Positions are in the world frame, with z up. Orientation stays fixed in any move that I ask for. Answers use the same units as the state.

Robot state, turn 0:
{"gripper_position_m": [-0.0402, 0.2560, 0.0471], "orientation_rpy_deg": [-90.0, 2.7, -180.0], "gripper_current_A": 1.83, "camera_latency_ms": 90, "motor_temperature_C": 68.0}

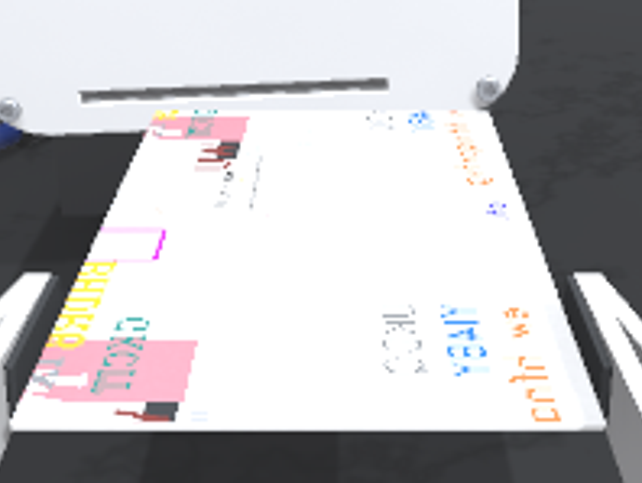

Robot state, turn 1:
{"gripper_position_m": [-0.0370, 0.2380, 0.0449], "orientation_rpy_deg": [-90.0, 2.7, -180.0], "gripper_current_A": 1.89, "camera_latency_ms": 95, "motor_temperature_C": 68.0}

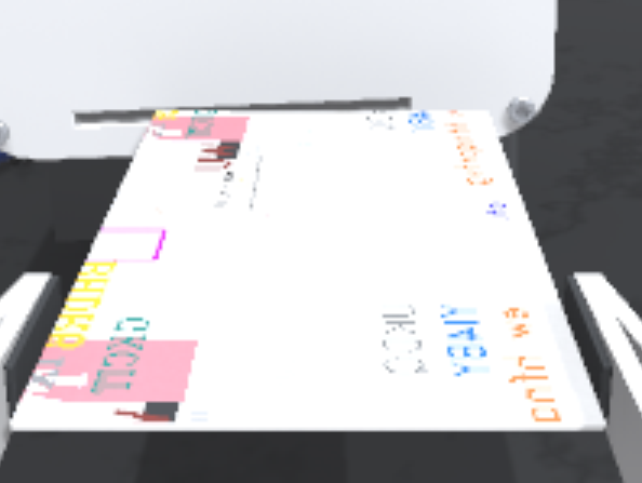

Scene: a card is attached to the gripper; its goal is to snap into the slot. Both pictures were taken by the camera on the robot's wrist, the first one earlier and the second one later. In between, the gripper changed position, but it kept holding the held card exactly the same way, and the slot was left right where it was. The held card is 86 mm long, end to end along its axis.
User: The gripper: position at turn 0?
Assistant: [-0.0402, 0.2560, 0.0471]

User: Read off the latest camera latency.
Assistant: 95 ms

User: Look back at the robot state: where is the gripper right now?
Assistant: [-0.0370, 0.2380, 0.0449]

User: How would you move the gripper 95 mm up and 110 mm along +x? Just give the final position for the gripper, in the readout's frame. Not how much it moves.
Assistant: [0.0730, 0.2380, 0.1399]
